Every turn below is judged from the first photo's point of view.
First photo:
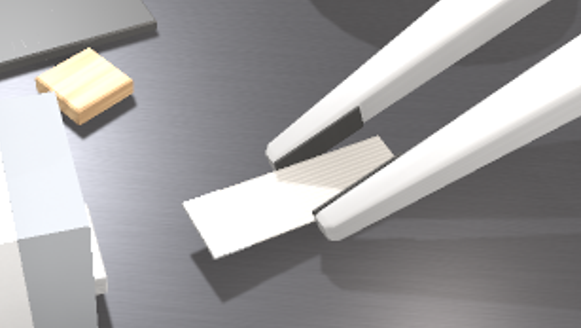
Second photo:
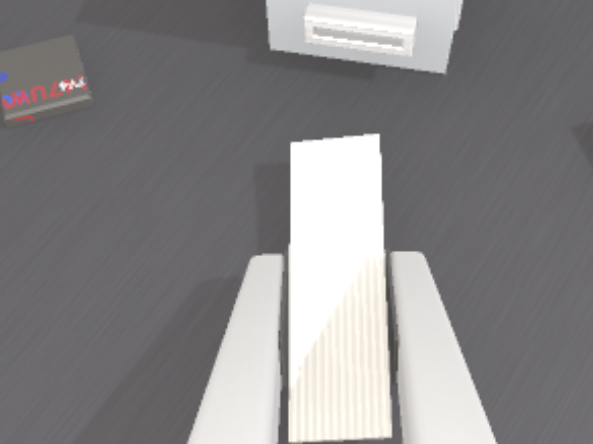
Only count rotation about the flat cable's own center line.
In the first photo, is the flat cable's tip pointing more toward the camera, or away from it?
toward
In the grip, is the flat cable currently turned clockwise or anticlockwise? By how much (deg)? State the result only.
clockwise, 6°
